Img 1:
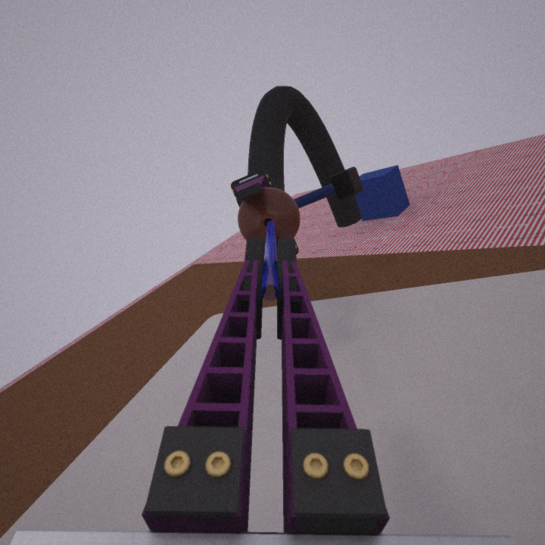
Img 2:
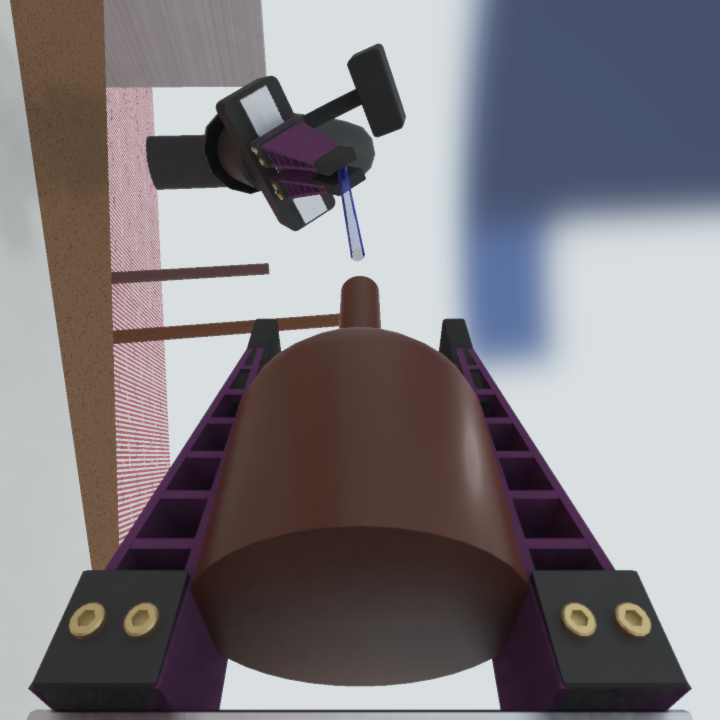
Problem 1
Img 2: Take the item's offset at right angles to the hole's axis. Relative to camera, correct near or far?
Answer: Far
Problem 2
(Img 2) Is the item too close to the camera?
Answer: Yes.
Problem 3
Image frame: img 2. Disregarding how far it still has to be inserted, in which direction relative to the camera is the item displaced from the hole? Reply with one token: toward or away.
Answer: toward
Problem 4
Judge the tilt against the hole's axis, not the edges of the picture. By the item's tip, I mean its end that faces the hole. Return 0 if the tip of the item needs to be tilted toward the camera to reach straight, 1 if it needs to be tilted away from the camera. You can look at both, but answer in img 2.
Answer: 1
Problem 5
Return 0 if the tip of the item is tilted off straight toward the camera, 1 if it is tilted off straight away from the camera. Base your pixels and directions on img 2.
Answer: 0
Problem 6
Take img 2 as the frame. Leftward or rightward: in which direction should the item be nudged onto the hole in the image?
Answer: Rightward
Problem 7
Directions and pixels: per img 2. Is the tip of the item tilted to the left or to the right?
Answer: The tip is tilted to the right.
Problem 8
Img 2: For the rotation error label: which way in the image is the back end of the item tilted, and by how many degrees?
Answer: Left, 5°
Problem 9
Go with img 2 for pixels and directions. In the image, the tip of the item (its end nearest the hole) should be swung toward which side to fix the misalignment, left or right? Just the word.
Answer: left
